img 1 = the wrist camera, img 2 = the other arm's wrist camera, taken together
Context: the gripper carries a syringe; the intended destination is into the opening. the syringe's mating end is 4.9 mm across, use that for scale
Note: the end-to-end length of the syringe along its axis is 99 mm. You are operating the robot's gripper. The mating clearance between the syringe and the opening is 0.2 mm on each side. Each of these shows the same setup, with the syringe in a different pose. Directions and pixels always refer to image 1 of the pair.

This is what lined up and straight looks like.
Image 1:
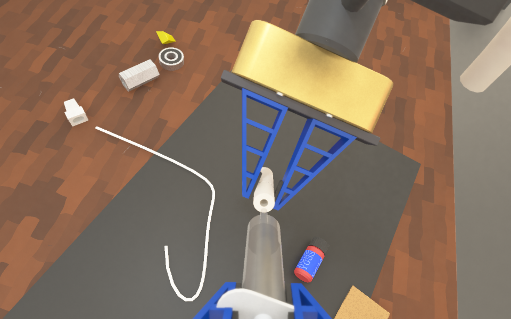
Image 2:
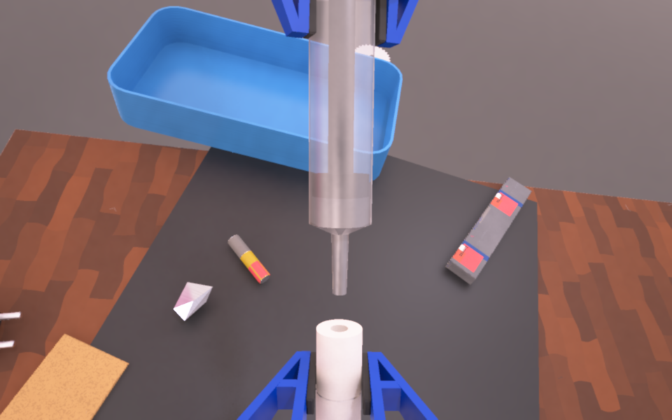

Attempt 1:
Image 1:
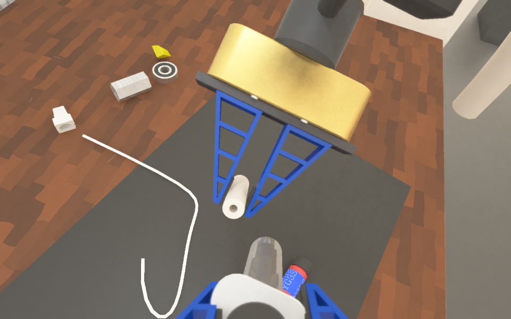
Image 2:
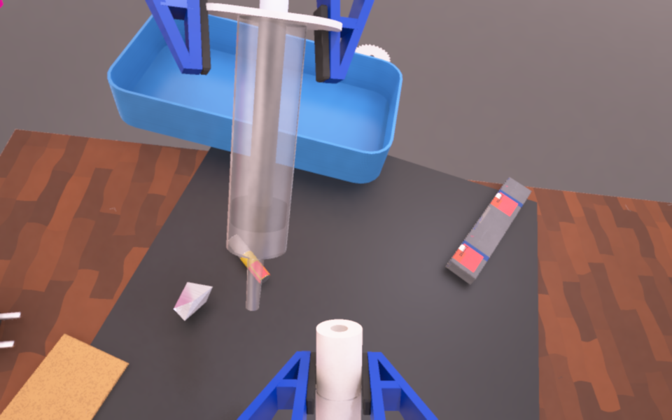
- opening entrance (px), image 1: x=233, y=208
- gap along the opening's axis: 2.6 mm

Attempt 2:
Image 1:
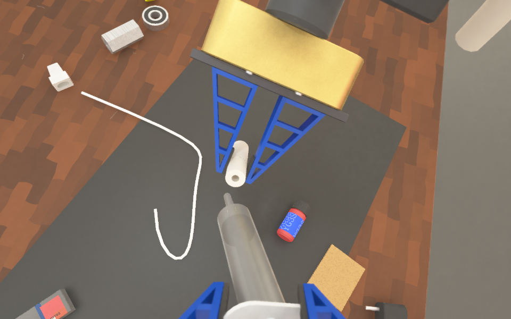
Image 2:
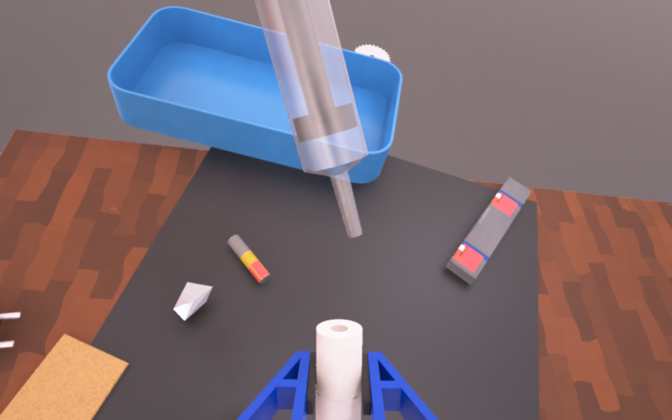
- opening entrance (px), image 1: x=235, y=178
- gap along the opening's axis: 28.2 mm

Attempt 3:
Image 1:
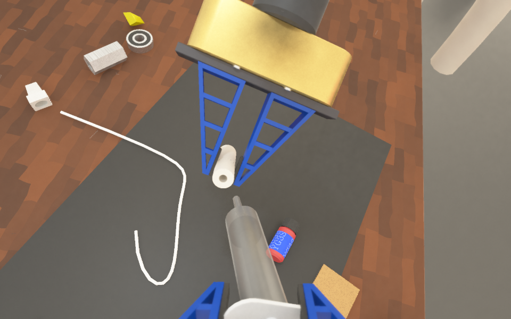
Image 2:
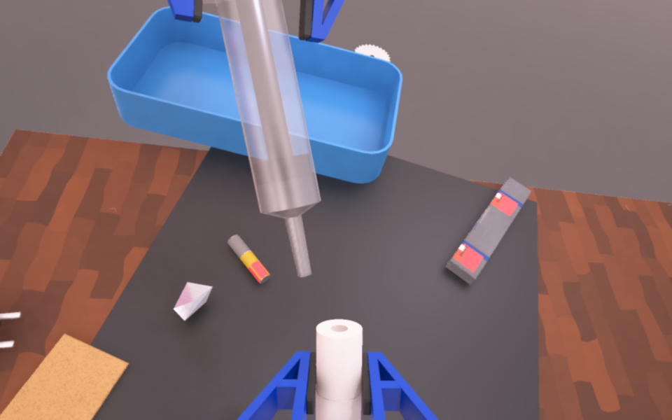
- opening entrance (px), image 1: x=223, y=178
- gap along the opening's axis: 15.1 mm

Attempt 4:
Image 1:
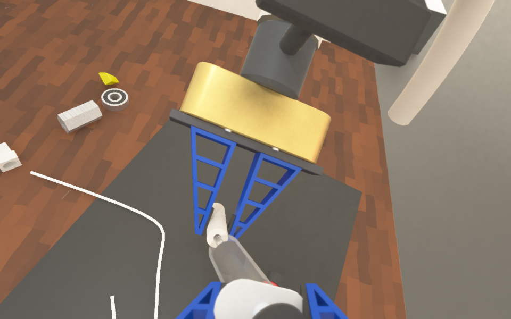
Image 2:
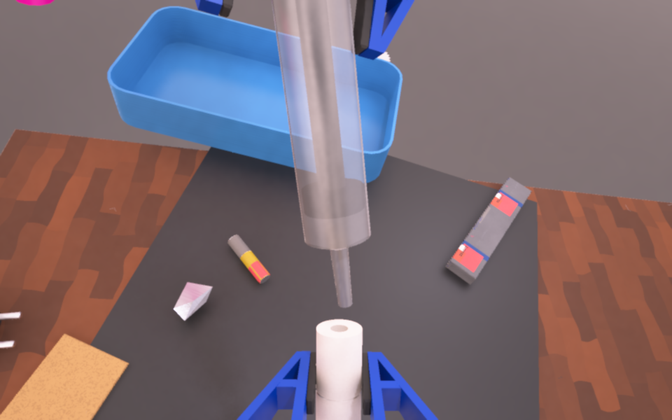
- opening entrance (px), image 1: x=217, y=238
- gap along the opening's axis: 8.6 mm
